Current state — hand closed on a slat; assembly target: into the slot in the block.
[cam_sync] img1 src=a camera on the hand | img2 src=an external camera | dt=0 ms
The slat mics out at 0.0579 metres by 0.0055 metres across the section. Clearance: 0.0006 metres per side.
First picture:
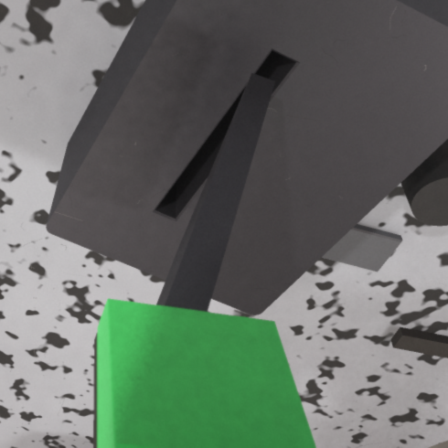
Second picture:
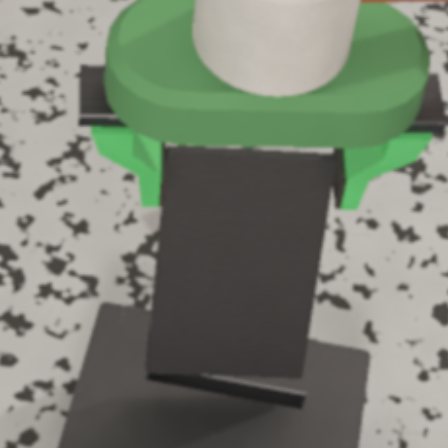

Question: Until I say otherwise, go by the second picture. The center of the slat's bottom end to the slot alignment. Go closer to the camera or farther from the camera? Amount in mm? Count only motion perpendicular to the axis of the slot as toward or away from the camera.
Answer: farther, 1 mm
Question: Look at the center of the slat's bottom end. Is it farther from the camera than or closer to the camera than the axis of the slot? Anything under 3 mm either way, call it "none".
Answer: none
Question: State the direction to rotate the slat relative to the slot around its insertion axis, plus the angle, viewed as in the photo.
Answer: clockwise, 13°
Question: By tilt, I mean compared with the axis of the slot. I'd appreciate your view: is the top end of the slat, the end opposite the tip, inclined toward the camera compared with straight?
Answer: No
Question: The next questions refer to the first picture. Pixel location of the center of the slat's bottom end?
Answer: [221, 174]
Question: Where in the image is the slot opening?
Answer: [218, 145]
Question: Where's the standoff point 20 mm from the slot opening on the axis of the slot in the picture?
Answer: [220, 195]
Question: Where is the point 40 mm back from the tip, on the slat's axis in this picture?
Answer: [184, 278]
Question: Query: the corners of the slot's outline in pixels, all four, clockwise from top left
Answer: [272, 51], [296, 63], [175, 220], [154, 211]
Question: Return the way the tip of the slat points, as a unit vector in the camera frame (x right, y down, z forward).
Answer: [0.35, -0.52, 0.78]
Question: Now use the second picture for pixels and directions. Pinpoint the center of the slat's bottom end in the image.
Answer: [223, 371]
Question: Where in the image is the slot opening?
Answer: [225, 386]
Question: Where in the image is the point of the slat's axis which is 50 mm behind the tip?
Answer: [238, 260]
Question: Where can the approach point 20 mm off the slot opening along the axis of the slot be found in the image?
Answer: [229, 353]
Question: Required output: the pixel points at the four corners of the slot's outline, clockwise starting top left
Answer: [149, 364], [304, 393], [302, 408], [146, 379]
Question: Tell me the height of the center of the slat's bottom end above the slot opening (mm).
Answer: 10 mm
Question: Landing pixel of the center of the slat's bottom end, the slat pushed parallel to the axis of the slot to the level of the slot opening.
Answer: [221, 388]
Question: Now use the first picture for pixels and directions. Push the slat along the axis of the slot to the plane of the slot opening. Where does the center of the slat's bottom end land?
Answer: [219, 150]
